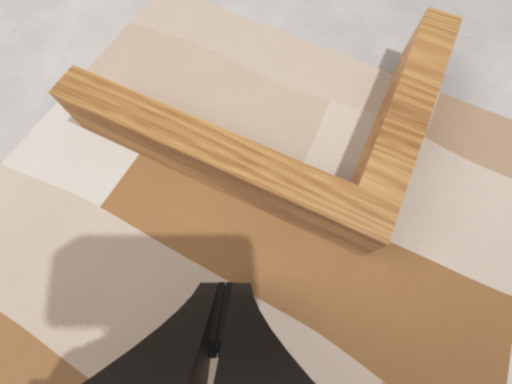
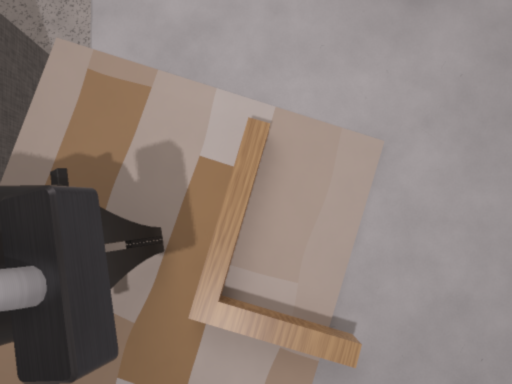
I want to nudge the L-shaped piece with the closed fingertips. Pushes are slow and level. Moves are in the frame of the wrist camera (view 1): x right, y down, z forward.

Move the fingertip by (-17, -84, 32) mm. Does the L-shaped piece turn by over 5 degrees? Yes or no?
Yes

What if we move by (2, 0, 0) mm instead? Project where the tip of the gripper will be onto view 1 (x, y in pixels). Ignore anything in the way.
(231, 288)
